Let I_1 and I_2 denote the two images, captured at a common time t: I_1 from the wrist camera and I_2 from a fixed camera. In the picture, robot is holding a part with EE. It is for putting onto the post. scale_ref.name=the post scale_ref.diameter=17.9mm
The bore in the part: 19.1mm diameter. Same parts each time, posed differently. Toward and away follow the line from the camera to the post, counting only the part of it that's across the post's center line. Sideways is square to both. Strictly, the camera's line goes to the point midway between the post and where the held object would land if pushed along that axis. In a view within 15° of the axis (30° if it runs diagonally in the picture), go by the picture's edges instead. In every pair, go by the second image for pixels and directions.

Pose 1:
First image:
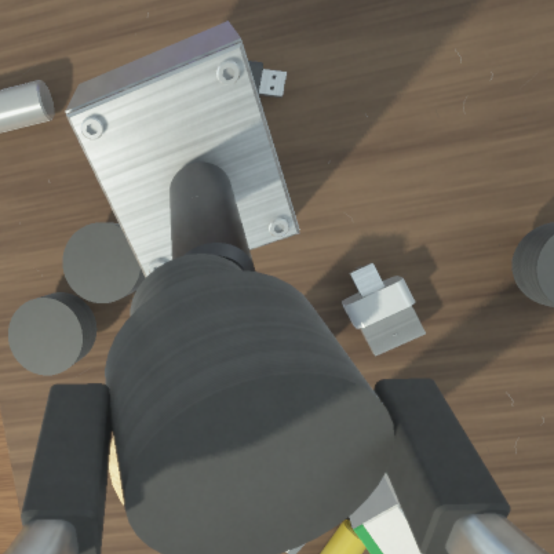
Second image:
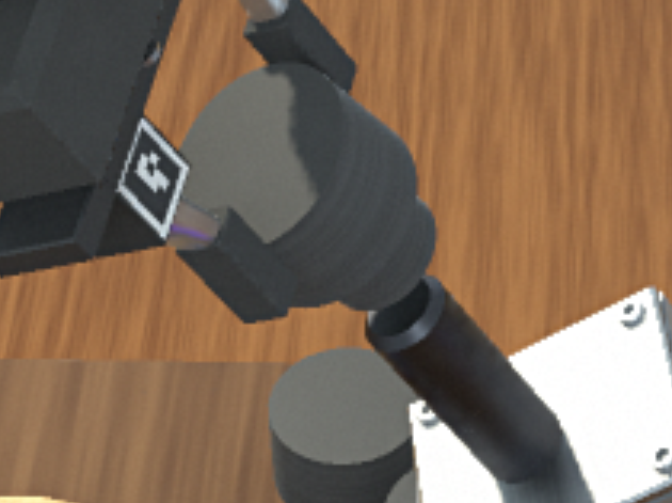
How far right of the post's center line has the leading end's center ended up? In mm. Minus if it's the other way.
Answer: 4.5
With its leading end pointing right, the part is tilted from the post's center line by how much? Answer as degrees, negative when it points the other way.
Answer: 8
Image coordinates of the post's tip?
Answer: [399, 306]

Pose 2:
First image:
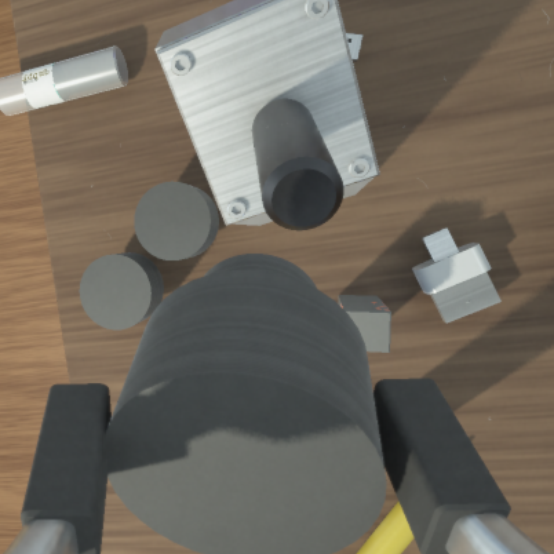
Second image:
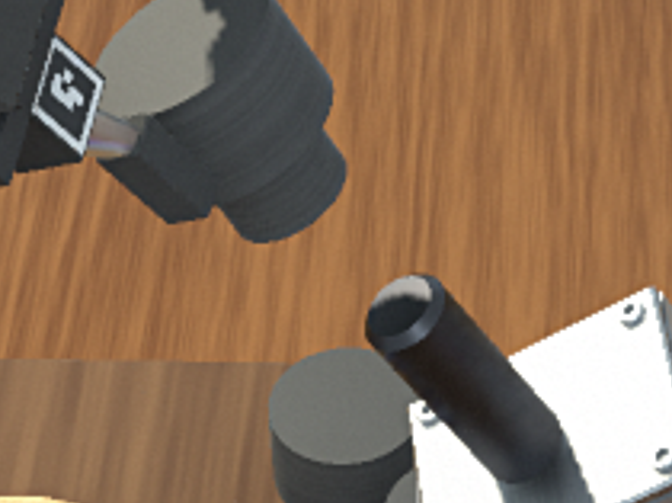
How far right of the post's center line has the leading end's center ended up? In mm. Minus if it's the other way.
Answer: -1.1
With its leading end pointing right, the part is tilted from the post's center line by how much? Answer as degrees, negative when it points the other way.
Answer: -5
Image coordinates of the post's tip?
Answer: [399, 306]
